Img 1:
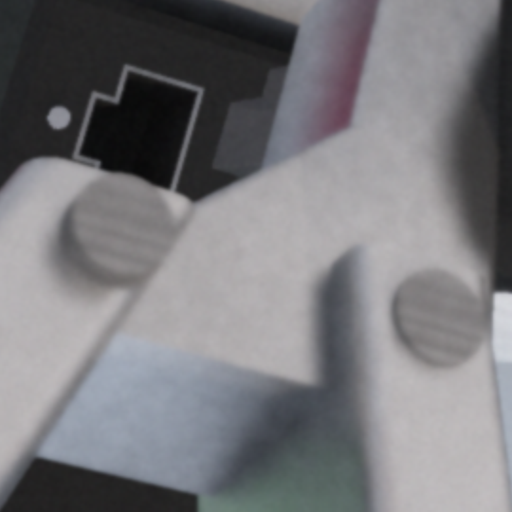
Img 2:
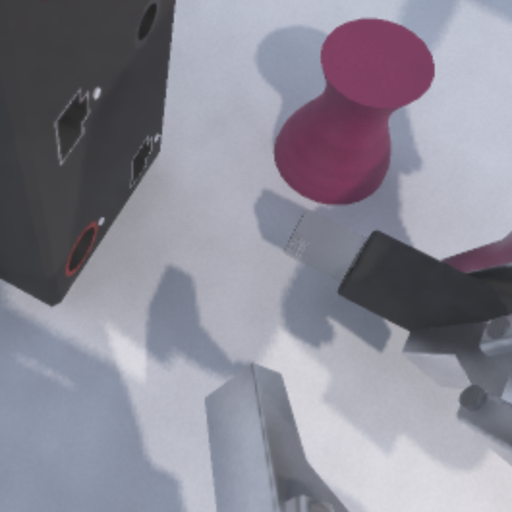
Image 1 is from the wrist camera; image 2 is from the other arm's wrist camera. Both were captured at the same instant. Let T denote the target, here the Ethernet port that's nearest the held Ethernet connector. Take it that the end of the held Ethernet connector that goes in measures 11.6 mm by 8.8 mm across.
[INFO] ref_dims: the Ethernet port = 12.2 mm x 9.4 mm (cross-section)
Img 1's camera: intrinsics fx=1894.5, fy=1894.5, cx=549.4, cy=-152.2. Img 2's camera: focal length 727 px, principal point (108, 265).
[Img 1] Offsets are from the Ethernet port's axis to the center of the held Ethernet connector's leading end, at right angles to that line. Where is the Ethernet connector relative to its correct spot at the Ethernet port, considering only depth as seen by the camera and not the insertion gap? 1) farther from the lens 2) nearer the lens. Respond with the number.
2
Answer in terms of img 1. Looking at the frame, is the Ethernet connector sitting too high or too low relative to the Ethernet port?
Too low
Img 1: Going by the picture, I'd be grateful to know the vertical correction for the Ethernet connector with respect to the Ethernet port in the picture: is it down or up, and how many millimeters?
Up, 2.7 mm
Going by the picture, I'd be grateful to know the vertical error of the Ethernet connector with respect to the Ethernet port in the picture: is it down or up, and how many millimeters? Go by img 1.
Down, 2.7 mm
